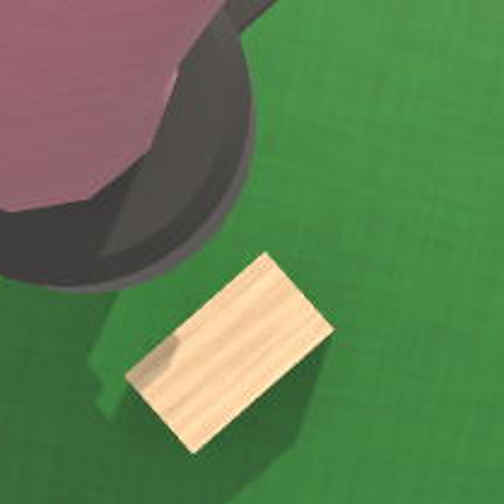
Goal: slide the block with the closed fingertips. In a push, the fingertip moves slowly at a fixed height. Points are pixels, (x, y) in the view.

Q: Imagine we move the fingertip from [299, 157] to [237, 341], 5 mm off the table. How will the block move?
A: It slides along with almost no turn.
